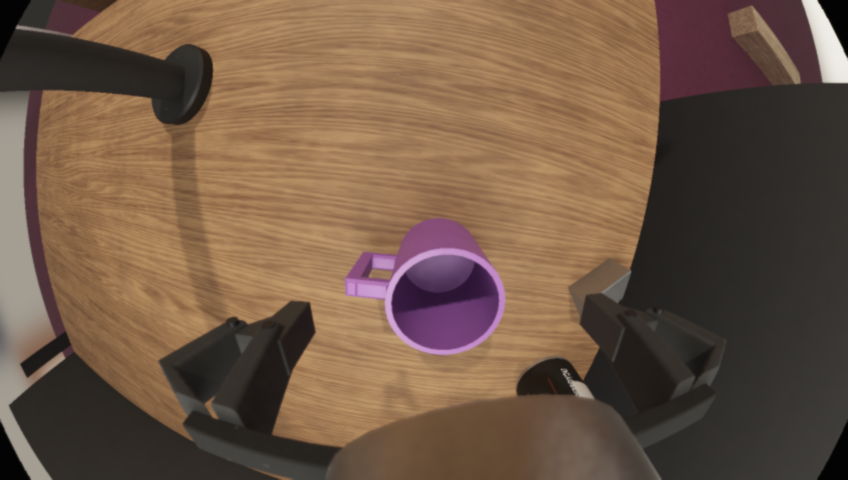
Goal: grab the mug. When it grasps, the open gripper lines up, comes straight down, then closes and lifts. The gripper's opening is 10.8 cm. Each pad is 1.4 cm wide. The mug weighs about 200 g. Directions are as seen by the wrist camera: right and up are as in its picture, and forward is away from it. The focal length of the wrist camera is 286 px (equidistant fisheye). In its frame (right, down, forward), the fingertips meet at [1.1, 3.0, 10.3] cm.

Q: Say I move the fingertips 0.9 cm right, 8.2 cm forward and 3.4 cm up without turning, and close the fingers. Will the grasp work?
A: No

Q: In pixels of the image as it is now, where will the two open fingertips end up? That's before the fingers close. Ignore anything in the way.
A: [371, 234] and [532, 232]
